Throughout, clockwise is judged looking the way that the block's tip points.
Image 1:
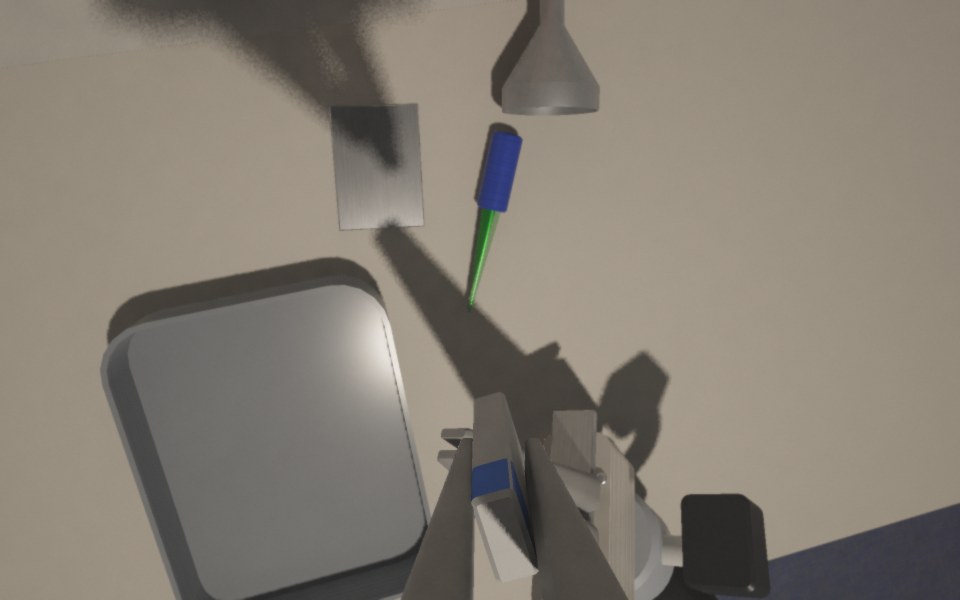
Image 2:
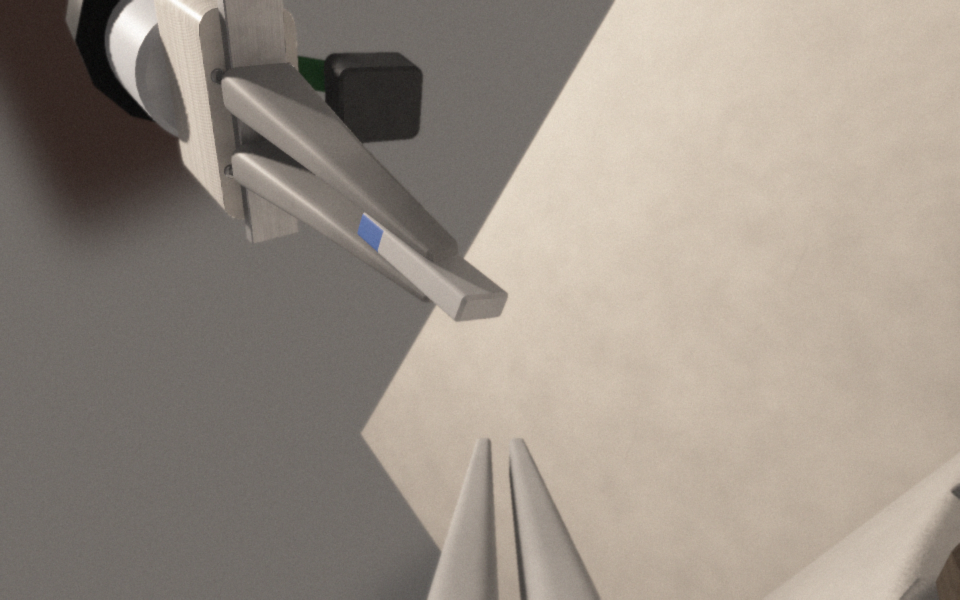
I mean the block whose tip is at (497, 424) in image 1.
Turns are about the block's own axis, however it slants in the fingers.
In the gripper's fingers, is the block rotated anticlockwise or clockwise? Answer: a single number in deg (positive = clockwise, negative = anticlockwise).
-17
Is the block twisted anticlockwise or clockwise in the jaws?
Anticlockwise
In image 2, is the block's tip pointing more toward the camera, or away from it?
Toward
